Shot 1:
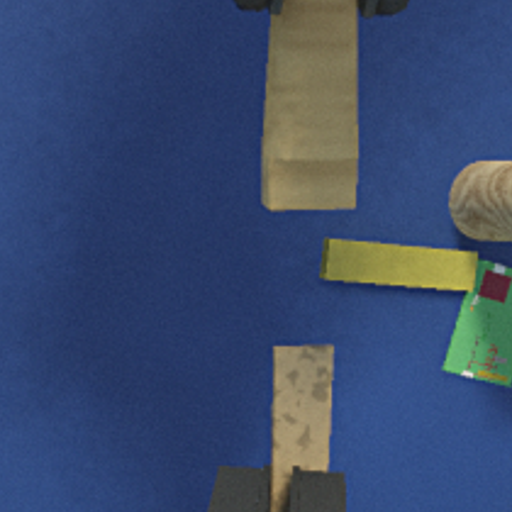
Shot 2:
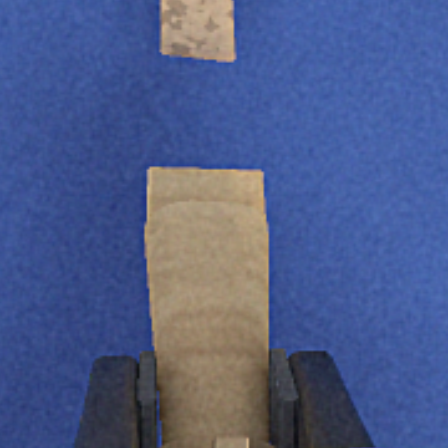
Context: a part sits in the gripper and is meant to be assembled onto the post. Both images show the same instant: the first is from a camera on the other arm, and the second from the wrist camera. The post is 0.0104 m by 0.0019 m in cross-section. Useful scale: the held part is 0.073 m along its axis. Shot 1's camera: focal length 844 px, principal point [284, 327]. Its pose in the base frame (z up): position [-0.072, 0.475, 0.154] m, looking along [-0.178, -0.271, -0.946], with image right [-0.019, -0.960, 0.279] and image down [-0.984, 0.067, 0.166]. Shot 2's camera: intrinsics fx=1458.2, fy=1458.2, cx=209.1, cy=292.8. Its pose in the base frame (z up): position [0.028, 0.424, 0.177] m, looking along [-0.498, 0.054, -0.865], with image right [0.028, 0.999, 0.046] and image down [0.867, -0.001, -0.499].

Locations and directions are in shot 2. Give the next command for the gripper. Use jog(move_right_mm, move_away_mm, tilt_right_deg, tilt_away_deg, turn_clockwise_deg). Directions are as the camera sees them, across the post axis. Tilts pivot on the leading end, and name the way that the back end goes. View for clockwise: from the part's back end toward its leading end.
jog(0.0, -0.1, 0, 0, 5)
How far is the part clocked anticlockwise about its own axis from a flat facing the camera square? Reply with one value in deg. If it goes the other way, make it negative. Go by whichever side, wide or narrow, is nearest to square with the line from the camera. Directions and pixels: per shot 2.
-7
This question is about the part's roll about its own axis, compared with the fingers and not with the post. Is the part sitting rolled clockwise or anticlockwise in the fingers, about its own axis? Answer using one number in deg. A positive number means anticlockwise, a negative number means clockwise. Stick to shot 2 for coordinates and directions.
-4
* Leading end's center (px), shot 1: [308, 206]
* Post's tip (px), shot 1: [303, 347]
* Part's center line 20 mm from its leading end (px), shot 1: [312, 78]
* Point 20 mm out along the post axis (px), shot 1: [307, 232]
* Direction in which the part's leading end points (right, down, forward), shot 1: [-0.02, 0.95, 0.32]
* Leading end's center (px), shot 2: [204, 183]
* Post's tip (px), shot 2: [198, 53]
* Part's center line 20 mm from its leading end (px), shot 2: [209, 306]
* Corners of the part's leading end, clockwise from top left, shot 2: [148, 165], [262, 169], [257, 200], [146, 196]
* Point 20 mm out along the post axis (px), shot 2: [203, 158]
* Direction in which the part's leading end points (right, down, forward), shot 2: [-0.04, -0.78, 0.62]
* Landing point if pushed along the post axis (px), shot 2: [198, 53]
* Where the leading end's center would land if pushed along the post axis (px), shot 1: [303, 347]
